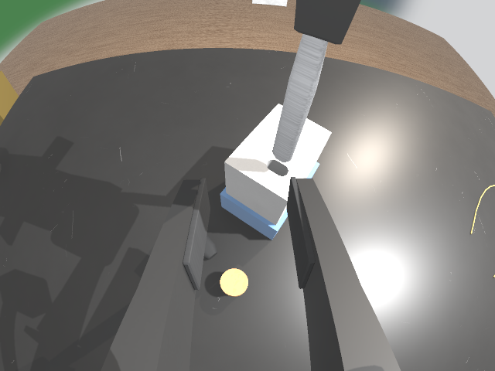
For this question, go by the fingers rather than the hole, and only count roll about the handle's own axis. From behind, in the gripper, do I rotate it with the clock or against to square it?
against

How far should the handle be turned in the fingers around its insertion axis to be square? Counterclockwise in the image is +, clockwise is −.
12°

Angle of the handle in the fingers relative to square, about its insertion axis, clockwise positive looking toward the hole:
+12°
